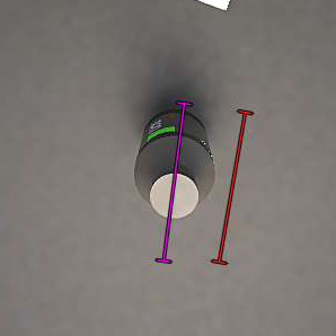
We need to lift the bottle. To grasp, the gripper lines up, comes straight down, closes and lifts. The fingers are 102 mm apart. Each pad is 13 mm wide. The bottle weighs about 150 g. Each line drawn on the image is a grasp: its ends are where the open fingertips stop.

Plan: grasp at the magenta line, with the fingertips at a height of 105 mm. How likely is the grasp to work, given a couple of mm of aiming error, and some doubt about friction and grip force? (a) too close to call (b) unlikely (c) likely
c
